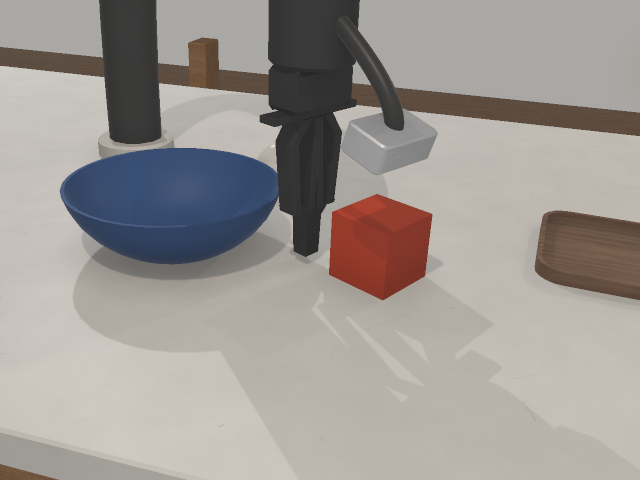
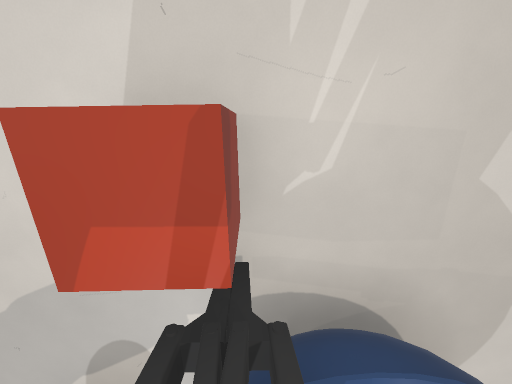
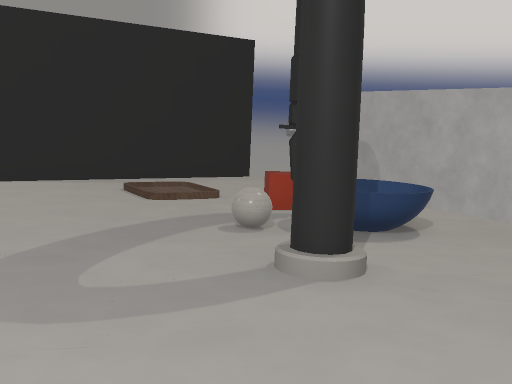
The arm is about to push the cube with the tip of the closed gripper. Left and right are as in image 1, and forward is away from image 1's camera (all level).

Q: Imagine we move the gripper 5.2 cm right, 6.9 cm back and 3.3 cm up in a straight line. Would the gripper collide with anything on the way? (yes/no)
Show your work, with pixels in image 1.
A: Path of the gripper's tip: (305, 251) to (372, 255)
Height above the table: 0.9 cm to 4.2 cm
After 2.4 cm, a finger hits the cube at (344, 206).
Answer: yes
